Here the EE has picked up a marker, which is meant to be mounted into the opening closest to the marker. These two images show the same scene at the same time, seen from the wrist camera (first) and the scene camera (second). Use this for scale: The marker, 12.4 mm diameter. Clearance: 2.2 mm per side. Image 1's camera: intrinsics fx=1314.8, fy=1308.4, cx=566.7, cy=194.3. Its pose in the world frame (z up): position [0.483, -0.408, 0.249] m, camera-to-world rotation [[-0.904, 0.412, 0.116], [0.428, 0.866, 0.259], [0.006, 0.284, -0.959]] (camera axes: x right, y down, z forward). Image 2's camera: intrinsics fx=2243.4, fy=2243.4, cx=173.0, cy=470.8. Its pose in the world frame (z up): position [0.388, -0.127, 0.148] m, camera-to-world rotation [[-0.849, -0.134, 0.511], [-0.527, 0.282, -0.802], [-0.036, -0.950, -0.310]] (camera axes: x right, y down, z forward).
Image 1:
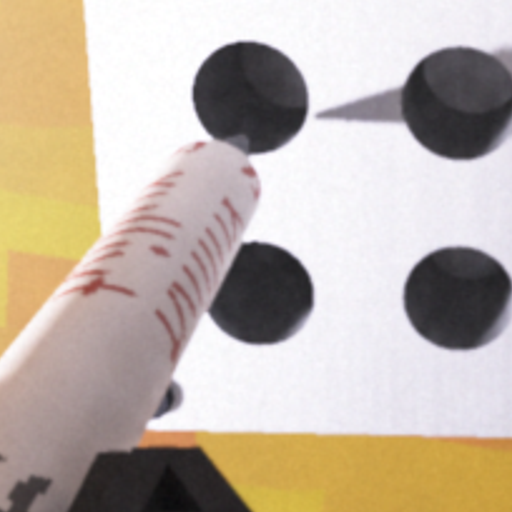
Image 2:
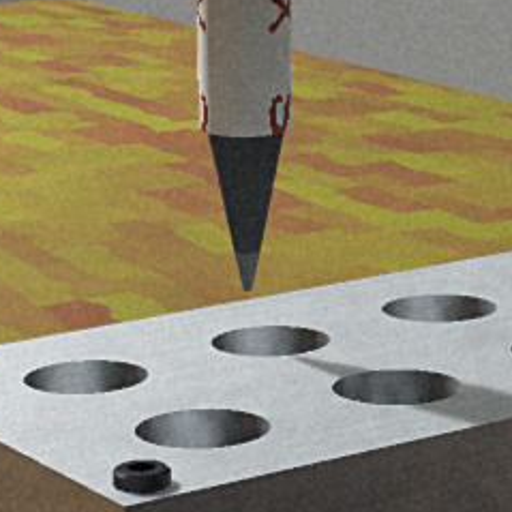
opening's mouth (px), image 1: (250, 98)
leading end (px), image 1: (242, 139)
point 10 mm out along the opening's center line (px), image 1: (233, 114)
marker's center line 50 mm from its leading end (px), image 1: (156, 270)
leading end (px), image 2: (247, 289)
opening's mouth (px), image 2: (270, 340)
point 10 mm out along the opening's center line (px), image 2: (268, 270)
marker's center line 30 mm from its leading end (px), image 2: (245, 73)
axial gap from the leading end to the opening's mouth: 8.0 mm
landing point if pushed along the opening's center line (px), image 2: (249, 346)
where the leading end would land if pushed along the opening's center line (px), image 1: (255, 125)

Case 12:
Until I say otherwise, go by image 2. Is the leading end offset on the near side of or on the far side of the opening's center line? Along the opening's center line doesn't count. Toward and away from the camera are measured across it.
near side

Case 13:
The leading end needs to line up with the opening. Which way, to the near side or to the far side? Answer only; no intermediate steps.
far side

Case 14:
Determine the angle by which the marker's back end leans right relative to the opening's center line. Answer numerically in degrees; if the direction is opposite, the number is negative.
1

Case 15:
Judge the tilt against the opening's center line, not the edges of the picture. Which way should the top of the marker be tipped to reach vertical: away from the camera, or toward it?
away

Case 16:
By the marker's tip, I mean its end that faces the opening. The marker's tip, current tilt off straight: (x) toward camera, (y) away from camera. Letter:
y

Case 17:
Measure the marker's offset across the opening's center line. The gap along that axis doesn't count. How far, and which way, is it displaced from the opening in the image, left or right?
3.0 mm left

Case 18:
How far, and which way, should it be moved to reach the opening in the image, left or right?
3.0 mm right

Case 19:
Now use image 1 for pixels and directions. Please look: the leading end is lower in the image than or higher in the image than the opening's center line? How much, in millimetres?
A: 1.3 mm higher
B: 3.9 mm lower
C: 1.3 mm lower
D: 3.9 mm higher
B

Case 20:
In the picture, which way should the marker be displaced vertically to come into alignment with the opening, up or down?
Up

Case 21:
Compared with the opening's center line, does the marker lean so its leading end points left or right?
left

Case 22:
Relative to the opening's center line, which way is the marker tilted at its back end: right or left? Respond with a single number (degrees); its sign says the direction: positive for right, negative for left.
3
